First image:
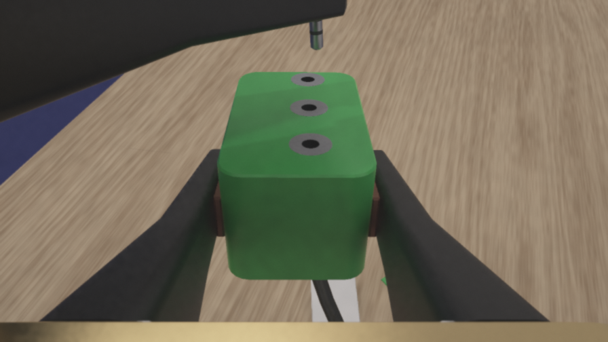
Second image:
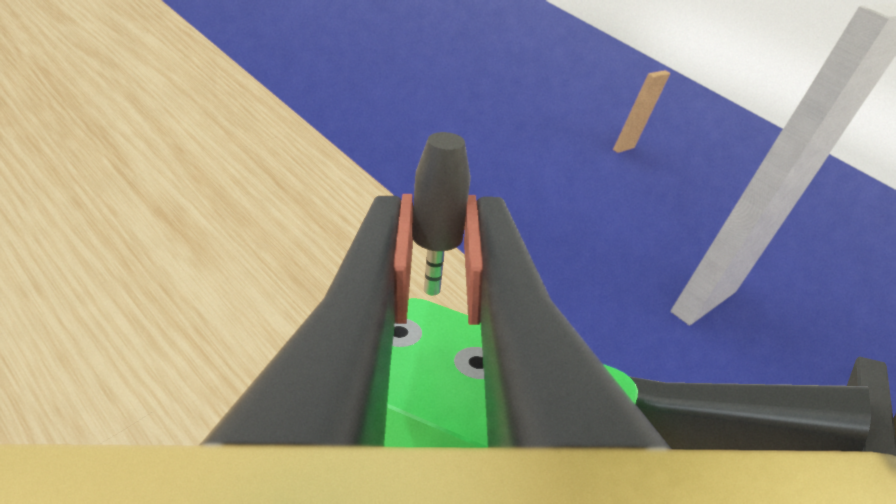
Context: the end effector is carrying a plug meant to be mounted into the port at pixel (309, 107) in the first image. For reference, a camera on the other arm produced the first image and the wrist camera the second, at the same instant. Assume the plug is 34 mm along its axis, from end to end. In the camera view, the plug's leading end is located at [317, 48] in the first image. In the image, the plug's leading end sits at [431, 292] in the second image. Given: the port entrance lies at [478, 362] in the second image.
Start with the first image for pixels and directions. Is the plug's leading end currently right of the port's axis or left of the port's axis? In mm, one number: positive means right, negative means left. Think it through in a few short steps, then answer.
Leading end at [317, 48], port at [309, 107]
Gap along the axis ≈ 11.3 mm
Pushed straight in, it lands at [315, 87]
Its miss has a component of 6.4 px right
Scale that way ≈ 3.68 px/mm
Offset = 6.4 / 3.68 = 1.7 mm
So: 1.7

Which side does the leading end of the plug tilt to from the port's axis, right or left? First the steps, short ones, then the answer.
Leading end at [317, 48]
10 mm back along its center line: [315, 10]
If it were straight, that would be at [318, 10]
The difference has a component of 3.0 px left
At about 3.89 px/mm, that's 3.0 / 3.89 = 0.8 mm
Its back end leans asin(0.8 / 10) = 5° that way, so its leading end points right
So: Right

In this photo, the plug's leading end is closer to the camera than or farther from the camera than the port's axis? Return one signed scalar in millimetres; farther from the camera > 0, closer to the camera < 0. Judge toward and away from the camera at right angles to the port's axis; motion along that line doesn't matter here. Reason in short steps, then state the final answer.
The first image: leading end at [317, 48], port at [309, 107]
The second image: leading end at [431, 292], port at [478, 362]
Let g be the gap along the axis, d the offset away from the first image's camera, and s the offset to the right in the first image
s ≈ 1.7 mm
In the first image it looks 15.9 mm out along the axis: 0.9 g + 0.44 d = 15.9
In the second image it looks -11.5 mm across the axis (right is positive): -0.94 d + 0.34 s = -11.5
Solving: g = 11.4 mm, d = 12.8 mm
So: 12.8
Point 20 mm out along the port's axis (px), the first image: [310, 30]
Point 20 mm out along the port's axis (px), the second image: [490, 281]
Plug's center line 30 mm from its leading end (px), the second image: [444, 162]
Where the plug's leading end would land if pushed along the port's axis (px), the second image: [427, 335]
